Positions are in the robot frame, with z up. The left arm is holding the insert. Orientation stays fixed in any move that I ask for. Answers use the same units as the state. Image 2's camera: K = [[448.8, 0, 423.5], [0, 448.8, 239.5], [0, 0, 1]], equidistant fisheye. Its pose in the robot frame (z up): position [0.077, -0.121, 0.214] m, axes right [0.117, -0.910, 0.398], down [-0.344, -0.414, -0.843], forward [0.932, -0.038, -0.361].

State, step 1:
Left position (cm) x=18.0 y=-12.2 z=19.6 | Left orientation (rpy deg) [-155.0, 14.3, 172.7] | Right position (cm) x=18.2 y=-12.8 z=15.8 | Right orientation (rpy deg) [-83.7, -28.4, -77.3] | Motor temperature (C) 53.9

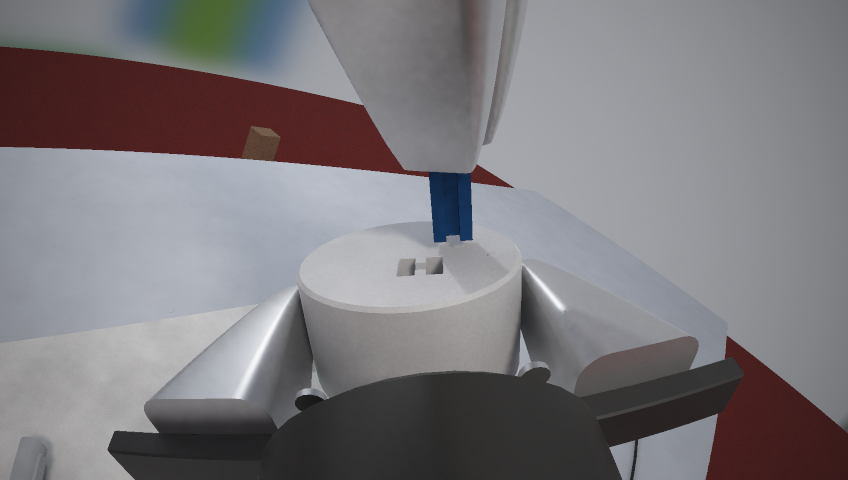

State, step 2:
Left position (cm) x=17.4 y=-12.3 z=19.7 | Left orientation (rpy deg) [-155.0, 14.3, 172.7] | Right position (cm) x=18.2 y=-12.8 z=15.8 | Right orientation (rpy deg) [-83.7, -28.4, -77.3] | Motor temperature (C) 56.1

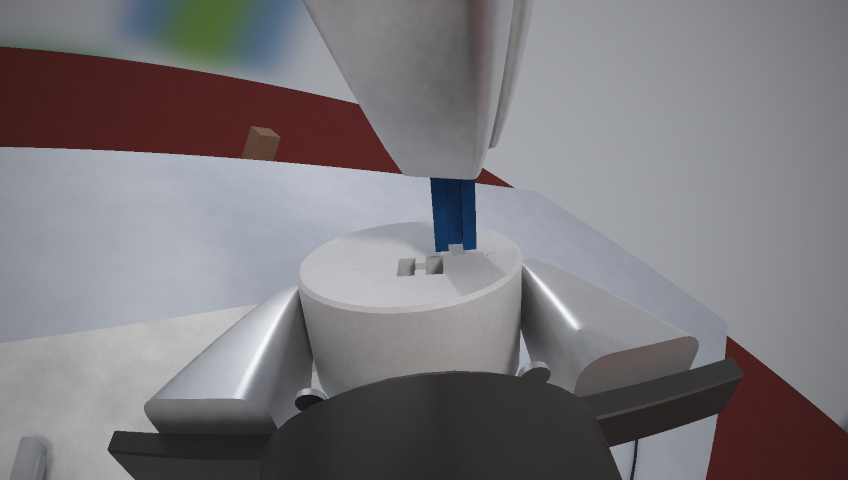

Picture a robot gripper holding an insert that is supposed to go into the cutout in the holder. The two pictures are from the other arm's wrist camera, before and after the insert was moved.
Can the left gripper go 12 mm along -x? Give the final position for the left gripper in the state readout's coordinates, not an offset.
x=16.2 y=-12.3 z=19.7
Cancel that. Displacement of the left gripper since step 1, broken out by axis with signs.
x=-0.6 y=-0.1 z=0.1
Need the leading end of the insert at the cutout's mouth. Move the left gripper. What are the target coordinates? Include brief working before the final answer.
Now at x=17.4 y=-12.3 z=19.7
Move by x=-0.7 y=0.5 z=-0.6
x: 17.4 - 0.7 = 16.7
y: -12.3 + 0.5 = -11.8
z: 19.7 - 0.6 = 19.1
So: x=16.7 y=-11.8 z=19.1
